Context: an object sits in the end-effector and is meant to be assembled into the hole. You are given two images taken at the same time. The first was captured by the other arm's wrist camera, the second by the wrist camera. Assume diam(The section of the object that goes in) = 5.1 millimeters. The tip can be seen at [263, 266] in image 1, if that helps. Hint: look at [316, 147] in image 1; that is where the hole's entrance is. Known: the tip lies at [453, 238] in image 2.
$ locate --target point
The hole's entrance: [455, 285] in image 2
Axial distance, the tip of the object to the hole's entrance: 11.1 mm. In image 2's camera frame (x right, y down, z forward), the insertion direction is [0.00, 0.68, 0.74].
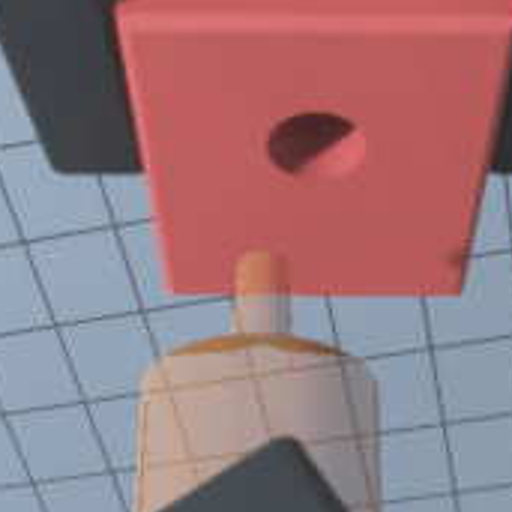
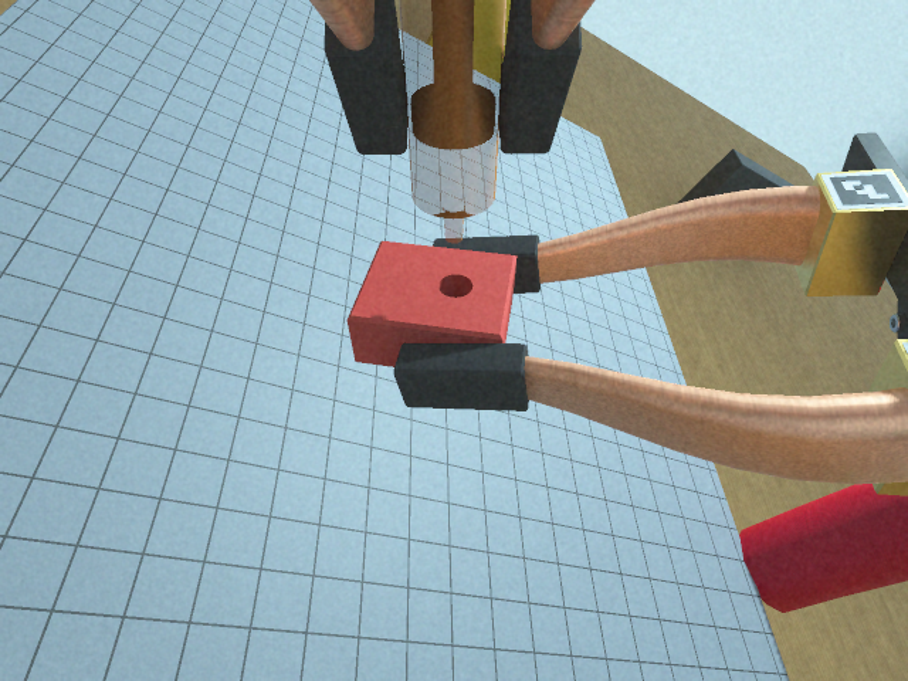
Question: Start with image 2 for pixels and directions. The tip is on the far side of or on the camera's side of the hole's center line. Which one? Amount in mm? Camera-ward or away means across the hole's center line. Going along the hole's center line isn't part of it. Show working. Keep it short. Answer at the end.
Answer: Image 2: tip at [453, 238], hole at [455, 285]
Image 1: tip at [263, 266], hole at [316, 147]
Let g be the gap along the axis, d the offset away from image 2's camera, and s the offset to the right in image 2
s ≈ -0.4 mm
In image 2 it looks 11.3 mm out along the axis: 0.74 g + 0.67 d = 11.3
In image 1 it looks -4.3 mm across the axis (right is positive): -0.99 d - 0.17 s = -4.3
Solving: g = 11.3 mm, d = 4.4 mm
Final answer: 4.4 mm to the far side

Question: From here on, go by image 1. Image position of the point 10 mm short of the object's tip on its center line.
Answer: [261, 372]

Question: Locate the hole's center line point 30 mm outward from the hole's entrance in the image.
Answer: [316, 467]

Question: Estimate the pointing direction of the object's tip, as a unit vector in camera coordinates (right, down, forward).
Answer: [0.00, -0.93, 0.37]

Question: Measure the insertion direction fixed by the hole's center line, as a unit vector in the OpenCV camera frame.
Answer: [0.00, -0.93, 0.37]

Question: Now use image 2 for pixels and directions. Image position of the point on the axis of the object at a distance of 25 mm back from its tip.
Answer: [453, 139]

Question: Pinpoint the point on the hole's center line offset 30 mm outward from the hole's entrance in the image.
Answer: [455, 178]

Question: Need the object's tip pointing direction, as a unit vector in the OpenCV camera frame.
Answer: [0.00, 0.68, 0.74]

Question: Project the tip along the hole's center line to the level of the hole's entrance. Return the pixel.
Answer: [454, 273]

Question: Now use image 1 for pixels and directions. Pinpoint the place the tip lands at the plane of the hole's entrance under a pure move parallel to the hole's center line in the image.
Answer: [265, 156]

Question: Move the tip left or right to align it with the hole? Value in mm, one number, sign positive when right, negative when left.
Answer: 4.3

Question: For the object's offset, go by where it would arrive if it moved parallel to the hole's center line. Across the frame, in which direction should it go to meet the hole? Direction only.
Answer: right
